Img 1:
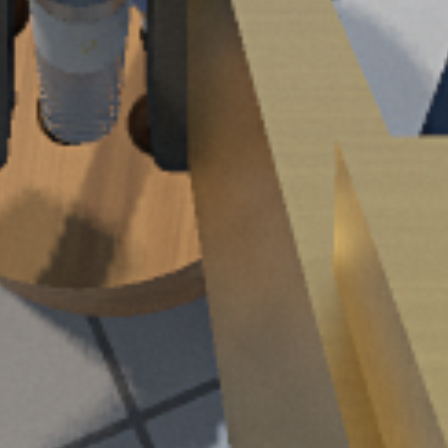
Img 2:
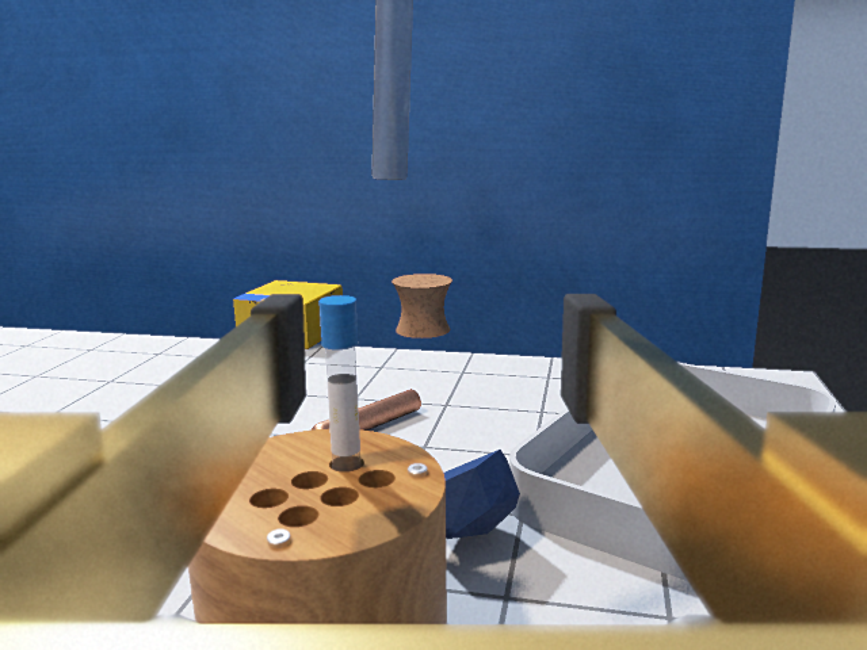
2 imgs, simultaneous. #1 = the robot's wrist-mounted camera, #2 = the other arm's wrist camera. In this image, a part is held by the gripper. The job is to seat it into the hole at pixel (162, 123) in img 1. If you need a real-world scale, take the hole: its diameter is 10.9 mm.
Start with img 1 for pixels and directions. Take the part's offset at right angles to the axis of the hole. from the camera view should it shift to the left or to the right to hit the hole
to the right
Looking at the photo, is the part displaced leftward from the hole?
Yes
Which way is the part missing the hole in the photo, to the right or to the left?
It's missing it to the left.
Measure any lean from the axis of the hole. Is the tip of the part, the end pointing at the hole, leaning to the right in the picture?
No
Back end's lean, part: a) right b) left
a
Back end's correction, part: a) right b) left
b
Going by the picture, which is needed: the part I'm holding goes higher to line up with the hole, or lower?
higher
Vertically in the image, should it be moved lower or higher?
Higher
